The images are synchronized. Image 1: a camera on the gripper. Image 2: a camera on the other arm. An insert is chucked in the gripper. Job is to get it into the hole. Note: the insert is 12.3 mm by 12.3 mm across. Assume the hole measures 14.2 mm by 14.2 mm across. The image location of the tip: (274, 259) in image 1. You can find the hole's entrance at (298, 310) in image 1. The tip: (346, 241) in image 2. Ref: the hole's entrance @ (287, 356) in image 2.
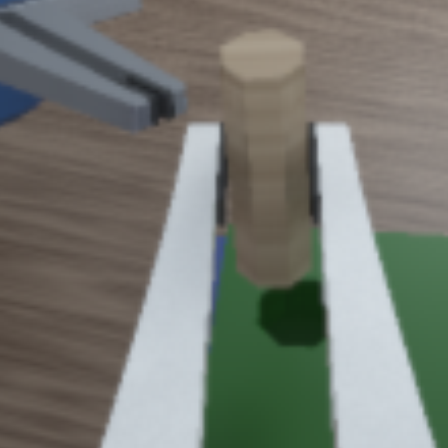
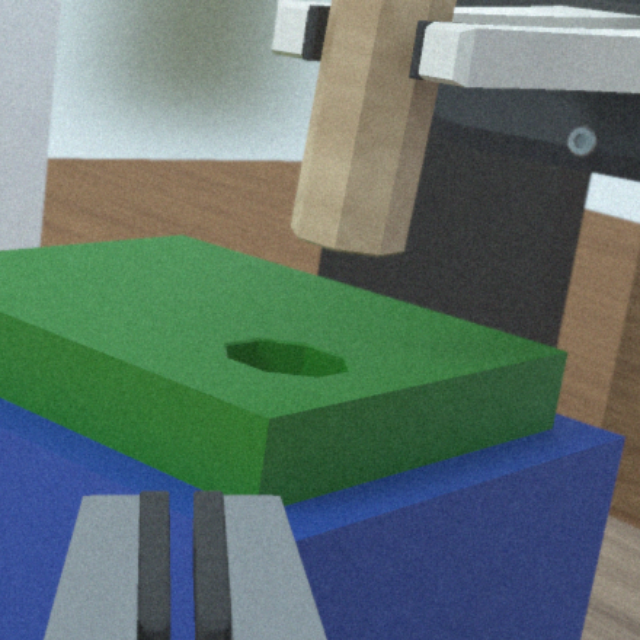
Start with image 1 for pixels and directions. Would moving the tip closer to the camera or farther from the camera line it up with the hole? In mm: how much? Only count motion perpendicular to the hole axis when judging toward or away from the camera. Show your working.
Image 1: tip at (274, 259), hole at (298, 310)
Image 2: tip at (346, 241), hole at (287, 356)
Let g be the gap along the axis, d the offset away from image 1's camera, and s the offset to the right in image 1
s ≈ -4.2 mm
In image 1 it looks 7.8 mm out along the axis: 0.66 g + 0.75 d + 0.01 s = 7.8
In image 2 it looks 14.0 mm out along the axis: 0.97 g - 0.21 d + 0.15 s = 14.0
Solving: g = 14.6 mm, d = -2.4 mm
=> farther, 2.4 mm

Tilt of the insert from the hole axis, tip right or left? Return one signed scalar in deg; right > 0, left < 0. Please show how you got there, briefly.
Tip at (274, 259)
30 mm back along its center line: (265, 115)
If it were straight, that would be at (275, 115)
The difference has a component of 9.7 px left
At about 6.56 px/mm, that's 9.7 / 6.56 = 1.5 mm
Its top leans asin(1.5 / 30) = 3° that way, so its tip points right
=> 3
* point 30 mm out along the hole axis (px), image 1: (301, 179)
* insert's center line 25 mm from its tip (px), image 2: (389, 17)
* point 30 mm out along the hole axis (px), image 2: (324, 99)
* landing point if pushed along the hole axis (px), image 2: (327, 363)
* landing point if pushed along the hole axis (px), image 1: (274, 321)

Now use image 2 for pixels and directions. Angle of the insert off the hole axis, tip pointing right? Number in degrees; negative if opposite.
-2

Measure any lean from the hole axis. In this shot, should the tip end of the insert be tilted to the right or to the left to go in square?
It should be tilted to the right.
